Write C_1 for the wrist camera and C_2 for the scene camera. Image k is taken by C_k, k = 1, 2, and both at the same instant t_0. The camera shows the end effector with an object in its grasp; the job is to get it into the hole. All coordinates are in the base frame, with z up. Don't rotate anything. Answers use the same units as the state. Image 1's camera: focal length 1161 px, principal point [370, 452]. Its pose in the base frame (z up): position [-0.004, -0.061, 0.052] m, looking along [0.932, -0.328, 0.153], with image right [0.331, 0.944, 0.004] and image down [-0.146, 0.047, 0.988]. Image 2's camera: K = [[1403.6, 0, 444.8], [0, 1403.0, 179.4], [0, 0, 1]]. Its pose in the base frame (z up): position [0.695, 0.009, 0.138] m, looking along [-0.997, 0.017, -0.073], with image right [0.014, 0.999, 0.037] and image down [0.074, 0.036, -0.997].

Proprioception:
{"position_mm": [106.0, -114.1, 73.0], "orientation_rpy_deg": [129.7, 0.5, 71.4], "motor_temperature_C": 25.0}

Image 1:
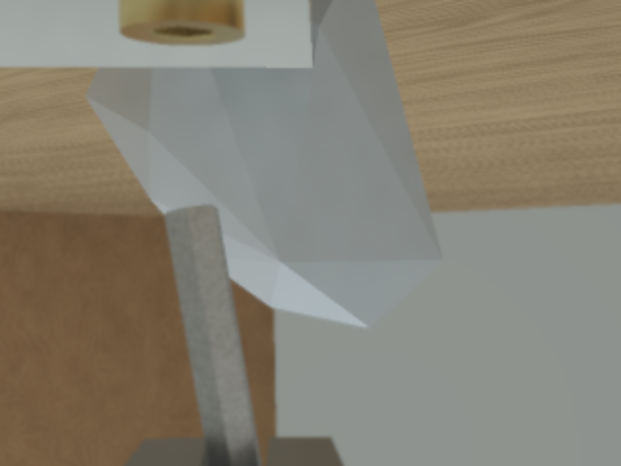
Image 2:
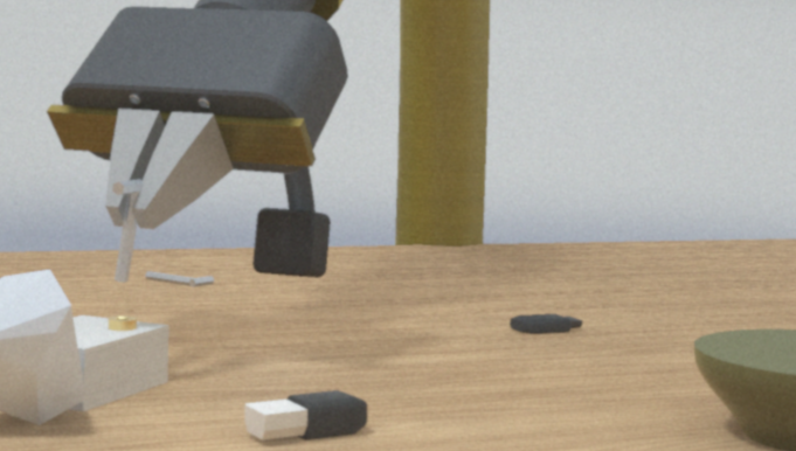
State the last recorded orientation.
[129.7, 0.5, 71.4]
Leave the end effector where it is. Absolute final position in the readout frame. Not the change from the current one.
[106.0, -114.1, 73.0]
